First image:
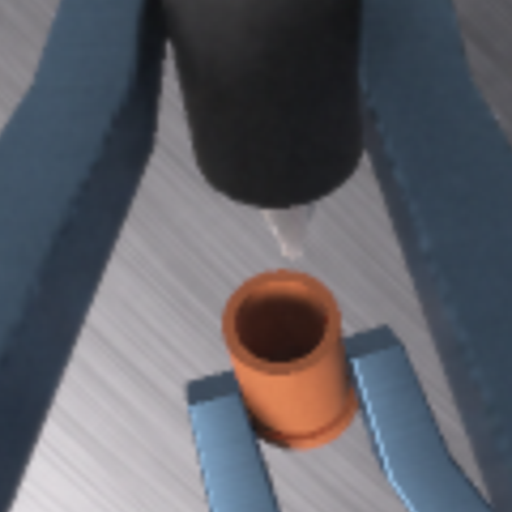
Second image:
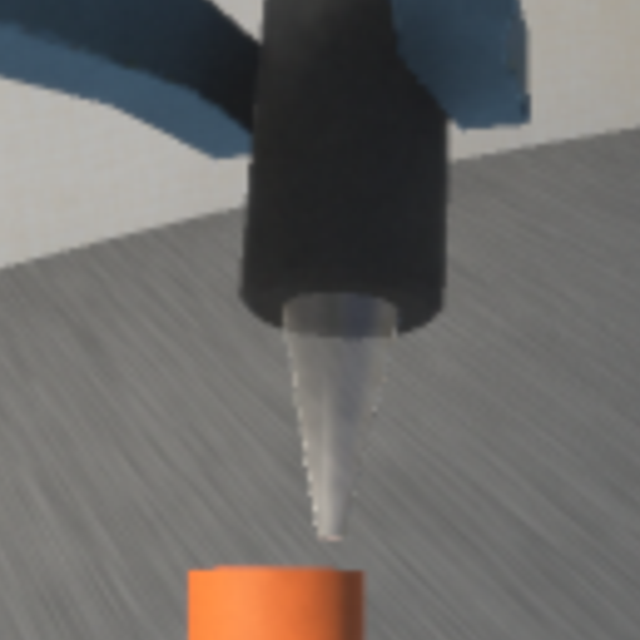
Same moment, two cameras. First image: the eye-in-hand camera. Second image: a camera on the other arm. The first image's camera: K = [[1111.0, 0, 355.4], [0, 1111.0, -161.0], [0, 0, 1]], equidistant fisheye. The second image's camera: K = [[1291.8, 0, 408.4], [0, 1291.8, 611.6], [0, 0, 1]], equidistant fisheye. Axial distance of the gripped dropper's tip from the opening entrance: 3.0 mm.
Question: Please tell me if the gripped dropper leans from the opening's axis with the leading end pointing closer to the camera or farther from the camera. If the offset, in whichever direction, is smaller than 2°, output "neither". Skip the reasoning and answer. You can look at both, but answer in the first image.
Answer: closer
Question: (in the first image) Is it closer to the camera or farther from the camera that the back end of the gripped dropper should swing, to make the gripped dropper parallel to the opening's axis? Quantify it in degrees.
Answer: closer, 5.7°
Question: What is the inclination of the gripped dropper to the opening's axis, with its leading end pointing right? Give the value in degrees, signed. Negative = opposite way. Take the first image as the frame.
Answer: -1.5
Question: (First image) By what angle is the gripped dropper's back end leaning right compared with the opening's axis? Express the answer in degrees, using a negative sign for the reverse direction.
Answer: 1.5
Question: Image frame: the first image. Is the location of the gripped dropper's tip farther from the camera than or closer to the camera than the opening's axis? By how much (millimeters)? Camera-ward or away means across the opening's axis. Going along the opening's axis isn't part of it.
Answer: farther, 7.4 mm
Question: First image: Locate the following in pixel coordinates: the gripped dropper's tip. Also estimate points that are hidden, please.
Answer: (294, 252)
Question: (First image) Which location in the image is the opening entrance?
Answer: (281, 321)
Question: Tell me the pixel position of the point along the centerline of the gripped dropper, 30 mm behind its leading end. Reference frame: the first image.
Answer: (272, 85)
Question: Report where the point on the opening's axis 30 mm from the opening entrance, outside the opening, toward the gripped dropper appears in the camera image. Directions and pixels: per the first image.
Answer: (252, 193)
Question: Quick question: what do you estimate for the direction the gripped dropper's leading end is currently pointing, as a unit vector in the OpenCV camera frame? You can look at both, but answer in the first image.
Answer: [0.03, 0.82, 0.57]
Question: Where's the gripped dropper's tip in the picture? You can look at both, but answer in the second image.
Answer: (330, 537)
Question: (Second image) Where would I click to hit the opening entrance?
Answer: (275, 570)
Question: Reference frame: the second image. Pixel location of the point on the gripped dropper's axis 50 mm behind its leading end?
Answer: (357, 26)
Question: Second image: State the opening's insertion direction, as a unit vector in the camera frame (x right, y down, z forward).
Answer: [0.00, 1.00, 0.01]
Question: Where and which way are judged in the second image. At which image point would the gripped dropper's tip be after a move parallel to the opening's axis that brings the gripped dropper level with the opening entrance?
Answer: (330, 572)
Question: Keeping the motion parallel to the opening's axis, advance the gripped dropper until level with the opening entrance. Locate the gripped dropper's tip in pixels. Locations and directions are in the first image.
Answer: (296, 263)
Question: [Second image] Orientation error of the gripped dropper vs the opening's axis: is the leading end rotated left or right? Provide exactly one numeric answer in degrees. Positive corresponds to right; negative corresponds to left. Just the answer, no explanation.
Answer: -2.5
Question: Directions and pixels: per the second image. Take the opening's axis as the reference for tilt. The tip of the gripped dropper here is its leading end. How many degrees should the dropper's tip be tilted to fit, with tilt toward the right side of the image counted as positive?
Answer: 2.5°
